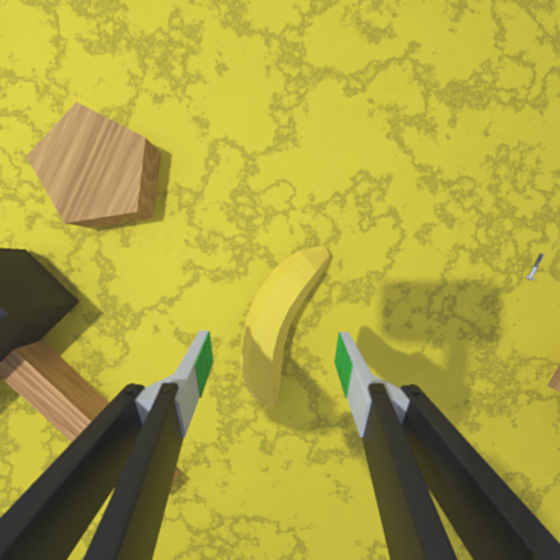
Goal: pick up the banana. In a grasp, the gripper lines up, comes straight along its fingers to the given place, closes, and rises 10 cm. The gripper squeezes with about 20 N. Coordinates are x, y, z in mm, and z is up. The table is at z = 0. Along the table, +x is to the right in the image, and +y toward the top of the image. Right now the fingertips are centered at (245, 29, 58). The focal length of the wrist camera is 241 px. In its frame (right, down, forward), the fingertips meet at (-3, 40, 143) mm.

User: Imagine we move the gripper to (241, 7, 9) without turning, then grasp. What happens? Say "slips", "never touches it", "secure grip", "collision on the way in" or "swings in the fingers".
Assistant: secure grip

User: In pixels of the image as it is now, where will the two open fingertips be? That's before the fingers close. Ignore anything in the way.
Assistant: (223, 352) and (315, 353)

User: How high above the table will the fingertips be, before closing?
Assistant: 9 mm

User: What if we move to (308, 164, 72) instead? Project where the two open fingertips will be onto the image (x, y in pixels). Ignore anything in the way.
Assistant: (325, 92) and (469, 96)

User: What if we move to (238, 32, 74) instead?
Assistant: (189, 351) and (329, 352)
